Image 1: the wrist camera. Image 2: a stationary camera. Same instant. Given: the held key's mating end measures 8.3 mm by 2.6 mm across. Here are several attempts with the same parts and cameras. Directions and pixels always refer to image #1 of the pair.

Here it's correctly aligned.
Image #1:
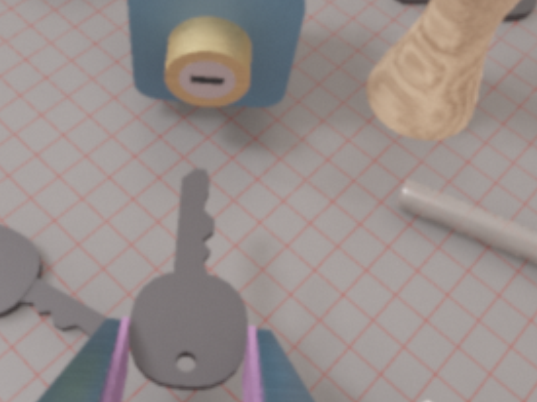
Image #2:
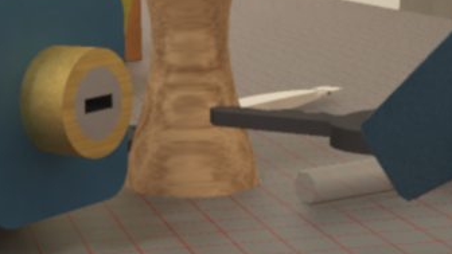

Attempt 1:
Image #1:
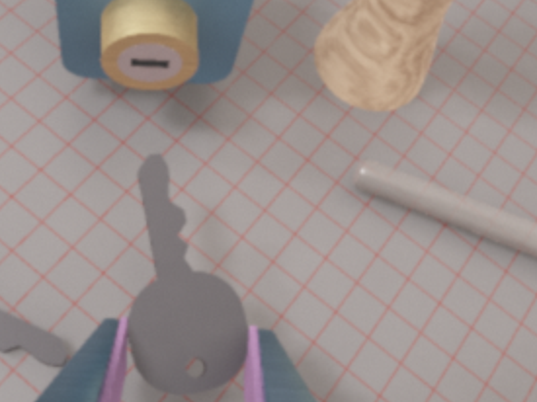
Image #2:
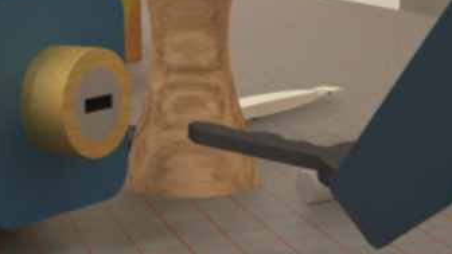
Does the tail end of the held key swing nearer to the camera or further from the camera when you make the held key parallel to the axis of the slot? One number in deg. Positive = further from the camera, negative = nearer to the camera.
-9
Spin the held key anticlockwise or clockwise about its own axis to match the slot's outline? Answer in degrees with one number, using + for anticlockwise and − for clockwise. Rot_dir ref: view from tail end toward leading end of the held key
-1
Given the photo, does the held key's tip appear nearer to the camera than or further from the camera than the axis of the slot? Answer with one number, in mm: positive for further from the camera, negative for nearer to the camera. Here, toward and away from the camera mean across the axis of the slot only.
3.4
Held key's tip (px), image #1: (154, 156)
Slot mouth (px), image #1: (150, 63)

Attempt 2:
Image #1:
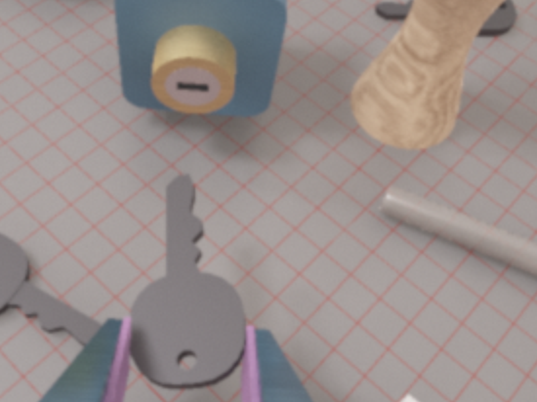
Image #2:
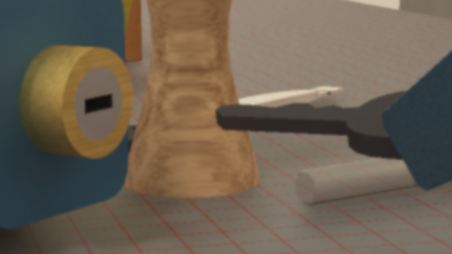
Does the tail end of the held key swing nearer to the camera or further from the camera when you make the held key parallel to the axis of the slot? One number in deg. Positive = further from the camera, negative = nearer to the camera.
2
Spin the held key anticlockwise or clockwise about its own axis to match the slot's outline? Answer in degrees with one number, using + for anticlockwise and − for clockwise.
-11
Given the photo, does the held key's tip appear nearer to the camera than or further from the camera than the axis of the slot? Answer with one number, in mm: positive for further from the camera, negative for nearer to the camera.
0.0
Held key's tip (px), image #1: (184, 177)
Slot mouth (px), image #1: (192, 86)

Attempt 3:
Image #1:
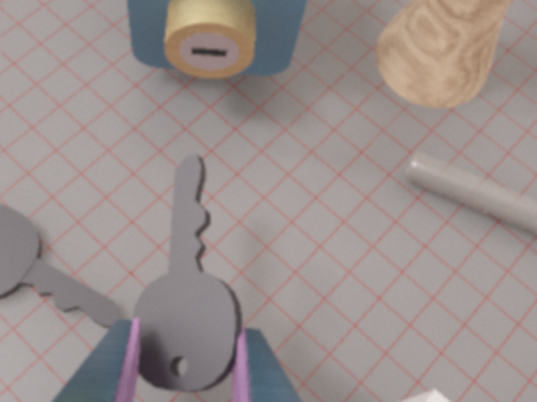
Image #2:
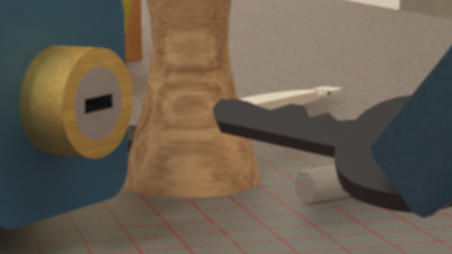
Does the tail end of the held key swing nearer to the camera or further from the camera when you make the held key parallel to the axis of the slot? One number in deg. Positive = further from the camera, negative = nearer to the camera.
-6
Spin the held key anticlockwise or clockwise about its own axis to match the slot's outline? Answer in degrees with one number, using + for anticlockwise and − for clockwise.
-29
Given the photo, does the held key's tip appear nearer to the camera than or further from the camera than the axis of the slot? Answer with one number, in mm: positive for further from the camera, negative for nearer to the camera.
-1.2
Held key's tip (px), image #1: (194, 156)
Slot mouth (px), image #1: (209, 52)

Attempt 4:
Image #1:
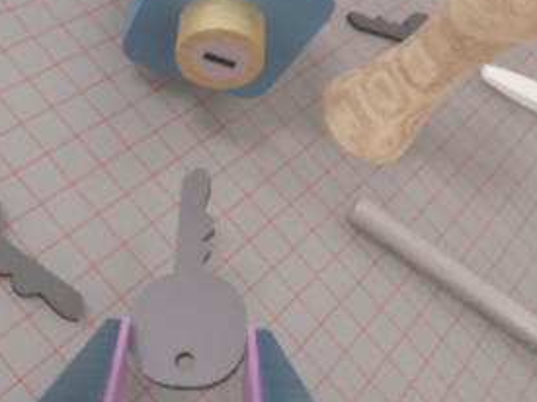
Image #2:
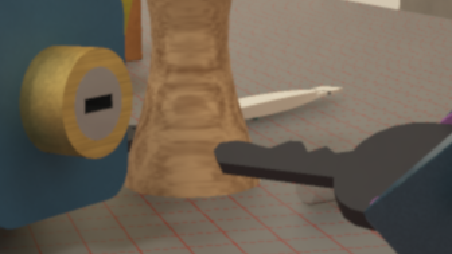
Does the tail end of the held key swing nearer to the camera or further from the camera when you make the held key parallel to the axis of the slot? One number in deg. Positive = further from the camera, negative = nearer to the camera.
0
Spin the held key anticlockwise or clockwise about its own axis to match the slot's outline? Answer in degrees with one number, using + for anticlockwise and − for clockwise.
-28
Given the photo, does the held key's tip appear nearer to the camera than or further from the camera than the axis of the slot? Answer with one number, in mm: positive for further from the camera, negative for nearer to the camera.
6.5
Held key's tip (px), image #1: (201, 171)
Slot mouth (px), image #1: (219, 60)
